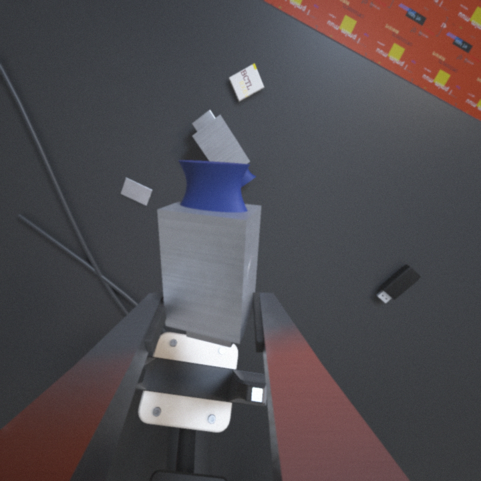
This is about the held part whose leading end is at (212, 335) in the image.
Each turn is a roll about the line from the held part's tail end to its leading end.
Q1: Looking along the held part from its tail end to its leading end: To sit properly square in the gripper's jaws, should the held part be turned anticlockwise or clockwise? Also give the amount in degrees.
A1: 16° anticlockwise

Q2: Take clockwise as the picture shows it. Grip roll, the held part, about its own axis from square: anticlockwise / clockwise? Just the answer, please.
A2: clockwise

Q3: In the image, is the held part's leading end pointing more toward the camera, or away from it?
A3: away

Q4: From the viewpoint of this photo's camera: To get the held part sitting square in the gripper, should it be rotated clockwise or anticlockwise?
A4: anticlockwise
